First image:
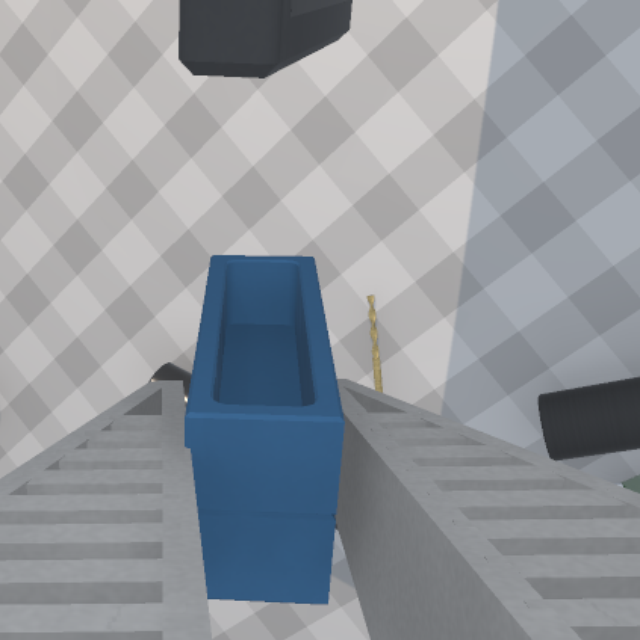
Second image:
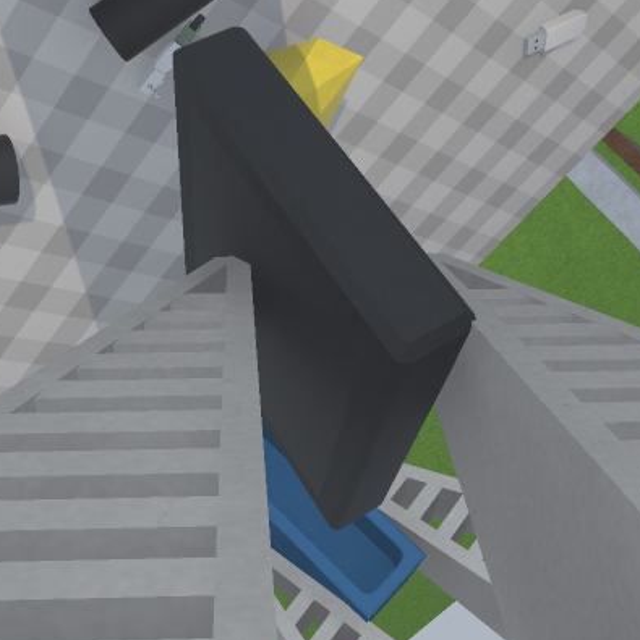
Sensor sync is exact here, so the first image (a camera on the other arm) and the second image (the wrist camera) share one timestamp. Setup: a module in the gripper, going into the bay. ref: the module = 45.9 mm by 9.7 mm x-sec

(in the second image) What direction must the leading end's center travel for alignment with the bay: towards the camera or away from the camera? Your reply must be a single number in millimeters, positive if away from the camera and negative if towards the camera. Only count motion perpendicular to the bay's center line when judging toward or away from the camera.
-4.3

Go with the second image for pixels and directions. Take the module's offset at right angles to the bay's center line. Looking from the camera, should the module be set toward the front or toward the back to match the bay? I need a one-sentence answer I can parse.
It should be set toward the front.

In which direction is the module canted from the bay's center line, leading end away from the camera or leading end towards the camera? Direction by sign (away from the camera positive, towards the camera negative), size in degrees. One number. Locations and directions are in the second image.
-1

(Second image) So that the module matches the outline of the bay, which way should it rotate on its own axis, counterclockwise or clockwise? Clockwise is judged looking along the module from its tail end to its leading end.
Counterclockwise

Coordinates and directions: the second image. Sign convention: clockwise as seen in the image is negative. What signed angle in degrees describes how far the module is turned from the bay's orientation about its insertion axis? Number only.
-14

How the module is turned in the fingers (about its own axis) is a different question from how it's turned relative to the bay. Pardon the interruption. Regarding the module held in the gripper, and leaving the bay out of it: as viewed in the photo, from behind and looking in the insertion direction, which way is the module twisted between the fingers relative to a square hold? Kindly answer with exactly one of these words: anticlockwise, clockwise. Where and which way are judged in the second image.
anticlockwise

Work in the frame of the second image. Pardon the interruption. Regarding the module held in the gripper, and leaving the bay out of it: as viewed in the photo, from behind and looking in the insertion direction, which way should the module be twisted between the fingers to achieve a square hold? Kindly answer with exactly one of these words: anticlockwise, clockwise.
clockwise

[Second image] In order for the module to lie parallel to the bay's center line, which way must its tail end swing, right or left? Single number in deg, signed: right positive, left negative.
-1

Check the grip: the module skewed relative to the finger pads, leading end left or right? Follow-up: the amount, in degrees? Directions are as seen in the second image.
Left, 1°
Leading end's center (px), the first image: [278, 54]
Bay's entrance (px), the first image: [263, 318]
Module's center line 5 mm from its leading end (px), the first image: [281, 6]
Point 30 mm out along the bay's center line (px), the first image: [272, 60]
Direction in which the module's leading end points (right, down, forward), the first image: [0.00, 0.88, 0.47]
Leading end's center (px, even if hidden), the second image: [279, 397]
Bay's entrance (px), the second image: [294, 483]
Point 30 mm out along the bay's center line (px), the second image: [304, 426]
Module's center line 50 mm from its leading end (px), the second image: [304, 225]
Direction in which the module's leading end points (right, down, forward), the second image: [-0.04, 0.51, 0.86]
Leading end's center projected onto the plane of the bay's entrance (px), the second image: [272, 458]
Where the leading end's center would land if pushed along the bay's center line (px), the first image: [268, 300]
